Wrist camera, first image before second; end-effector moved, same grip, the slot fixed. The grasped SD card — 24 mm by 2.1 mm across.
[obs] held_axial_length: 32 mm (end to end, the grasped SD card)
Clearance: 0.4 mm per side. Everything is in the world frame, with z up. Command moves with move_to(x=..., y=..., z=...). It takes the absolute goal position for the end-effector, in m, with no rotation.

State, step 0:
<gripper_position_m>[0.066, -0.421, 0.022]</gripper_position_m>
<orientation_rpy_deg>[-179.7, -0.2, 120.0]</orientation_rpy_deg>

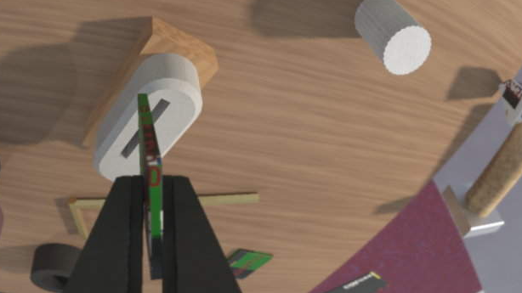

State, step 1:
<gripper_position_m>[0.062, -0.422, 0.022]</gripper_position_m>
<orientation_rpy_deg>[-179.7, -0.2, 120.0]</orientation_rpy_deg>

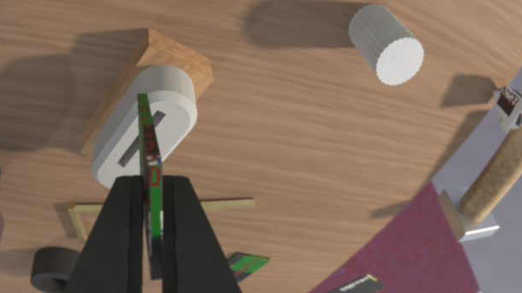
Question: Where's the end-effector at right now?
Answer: [0.062, -0.422, 0.022]
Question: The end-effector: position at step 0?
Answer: [0.066, -0.421, 0.022]
